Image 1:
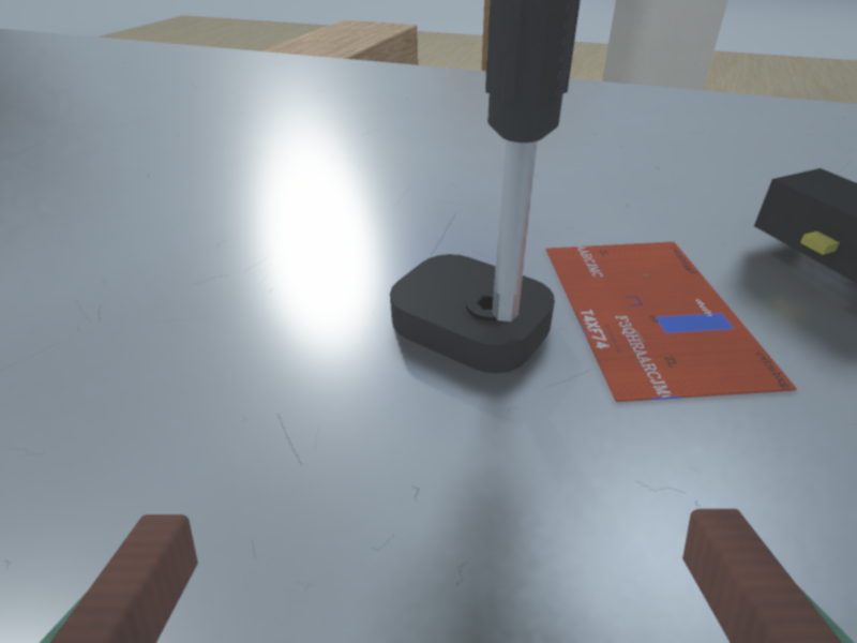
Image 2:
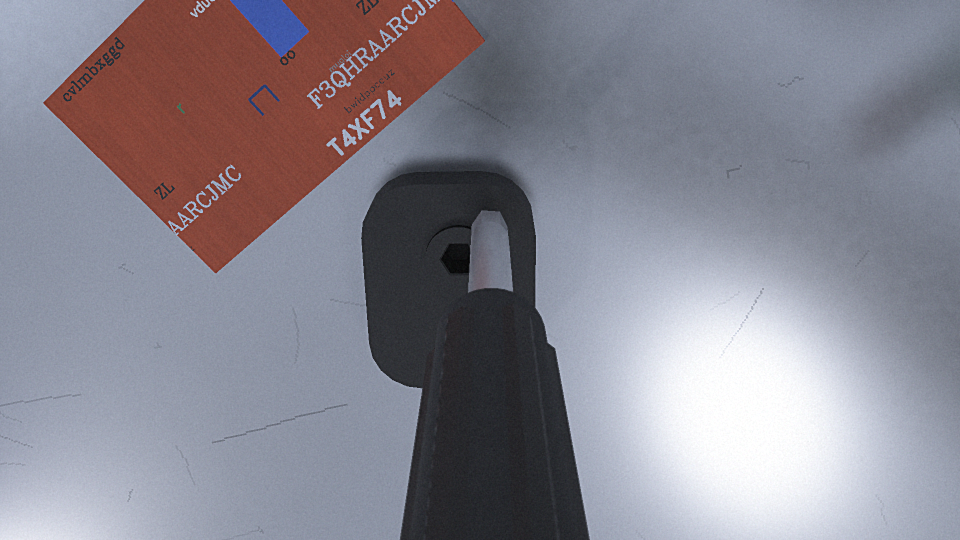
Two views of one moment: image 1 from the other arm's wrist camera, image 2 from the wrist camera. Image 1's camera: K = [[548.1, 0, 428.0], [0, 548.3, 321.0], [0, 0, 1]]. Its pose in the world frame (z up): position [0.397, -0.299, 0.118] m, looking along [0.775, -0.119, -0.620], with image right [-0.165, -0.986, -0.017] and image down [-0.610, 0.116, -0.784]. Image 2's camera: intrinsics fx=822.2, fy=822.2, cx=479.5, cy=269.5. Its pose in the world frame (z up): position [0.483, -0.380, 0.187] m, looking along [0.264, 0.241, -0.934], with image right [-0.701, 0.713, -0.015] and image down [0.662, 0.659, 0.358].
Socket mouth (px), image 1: (489, 302)
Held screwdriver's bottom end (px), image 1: (505, 315)
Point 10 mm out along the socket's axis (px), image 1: (491, 276)
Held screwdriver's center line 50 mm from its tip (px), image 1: (519, 154)
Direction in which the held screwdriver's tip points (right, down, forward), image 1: [0.01, 0.78, 0.63]
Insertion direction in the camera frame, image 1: [0.02, 0.78, 0.62]
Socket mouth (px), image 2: (458, 259)
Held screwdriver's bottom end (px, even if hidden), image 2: (489, 225)
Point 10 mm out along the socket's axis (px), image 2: (457, 275)
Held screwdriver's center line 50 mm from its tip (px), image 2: (491, 317)
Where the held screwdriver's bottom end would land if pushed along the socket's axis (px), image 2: (489, 220)
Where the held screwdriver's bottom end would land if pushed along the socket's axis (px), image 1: (504, 323)
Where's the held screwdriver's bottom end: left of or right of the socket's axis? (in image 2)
Right
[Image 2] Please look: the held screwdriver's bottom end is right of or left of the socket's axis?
Right
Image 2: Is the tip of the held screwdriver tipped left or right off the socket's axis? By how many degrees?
0 degrees
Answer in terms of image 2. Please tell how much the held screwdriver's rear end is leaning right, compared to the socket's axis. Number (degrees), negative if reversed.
0
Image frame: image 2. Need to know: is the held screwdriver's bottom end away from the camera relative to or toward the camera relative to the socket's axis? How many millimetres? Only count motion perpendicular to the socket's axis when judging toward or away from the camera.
Toward, 9.6 mm
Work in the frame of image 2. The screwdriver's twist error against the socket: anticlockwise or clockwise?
The twist error is clockwise.
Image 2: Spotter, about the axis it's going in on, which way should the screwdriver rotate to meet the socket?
Counterclockwise
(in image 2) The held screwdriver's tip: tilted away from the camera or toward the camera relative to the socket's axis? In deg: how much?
Away, 1 degree
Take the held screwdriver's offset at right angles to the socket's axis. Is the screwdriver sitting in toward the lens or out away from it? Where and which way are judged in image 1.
in
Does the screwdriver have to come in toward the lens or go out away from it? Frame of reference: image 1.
out
